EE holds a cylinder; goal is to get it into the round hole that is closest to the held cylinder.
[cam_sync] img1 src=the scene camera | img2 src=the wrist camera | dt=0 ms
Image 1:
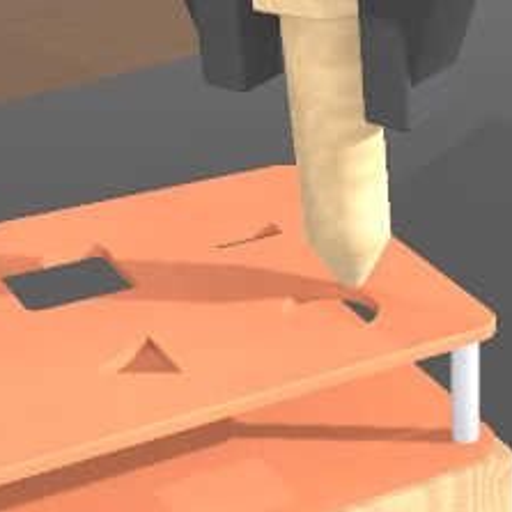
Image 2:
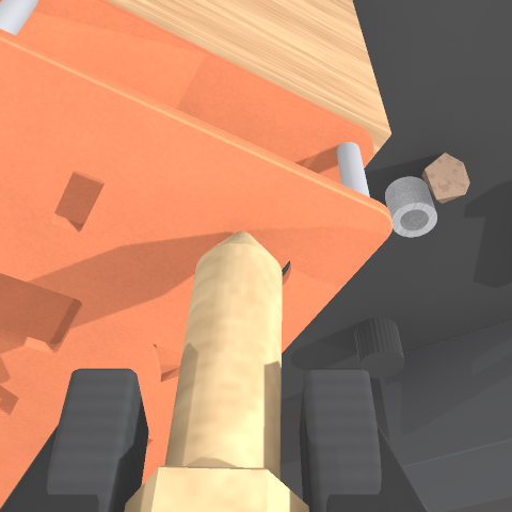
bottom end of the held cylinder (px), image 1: (352, 282)
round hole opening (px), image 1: (329, 309)
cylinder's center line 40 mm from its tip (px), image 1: (331, 60)
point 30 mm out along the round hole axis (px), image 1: (318, 147)
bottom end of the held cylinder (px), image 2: (241, 239)
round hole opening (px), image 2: (247, 268)
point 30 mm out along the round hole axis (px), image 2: (244, 402)
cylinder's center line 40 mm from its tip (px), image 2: (225, 437)
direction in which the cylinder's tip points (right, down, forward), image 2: [0.04, -0.64, 0.77]
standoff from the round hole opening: 1 mm
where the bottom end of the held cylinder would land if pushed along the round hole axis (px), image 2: (242, 235)
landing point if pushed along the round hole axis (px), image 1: (352, 288)

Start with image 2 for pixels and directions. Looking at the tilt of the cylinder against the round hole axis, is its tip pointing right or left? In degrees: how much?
right, 2.2°

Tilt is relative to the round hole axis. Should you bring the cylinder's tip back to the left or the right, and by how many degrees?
The left, 2.2°

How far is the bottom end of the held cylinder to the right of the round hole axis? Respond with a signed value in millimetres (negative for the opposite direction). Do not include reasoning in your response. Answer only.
-1

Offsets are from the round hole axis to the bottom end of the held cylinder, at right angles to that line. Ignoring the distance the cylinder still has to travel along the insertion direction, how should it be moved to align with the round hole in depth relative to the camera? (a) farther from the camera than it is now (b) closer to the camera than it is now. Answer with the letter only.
a

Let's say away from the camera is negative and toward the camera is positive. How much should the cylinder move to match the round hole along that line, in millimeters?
-9 mm

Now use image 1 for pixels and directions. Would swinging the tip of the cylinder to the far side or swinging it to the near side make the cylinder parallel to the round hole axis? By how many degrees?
far side, 1.2°

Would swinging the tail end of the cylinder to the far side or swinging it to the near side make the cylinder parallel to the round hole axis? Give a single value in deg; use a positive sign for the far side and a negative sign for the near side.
-1.2

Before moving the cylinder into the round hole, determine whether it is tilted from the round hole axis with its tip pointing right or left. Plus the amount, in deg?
right, 1.8°

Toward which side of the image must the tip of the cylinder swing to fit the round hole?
Left
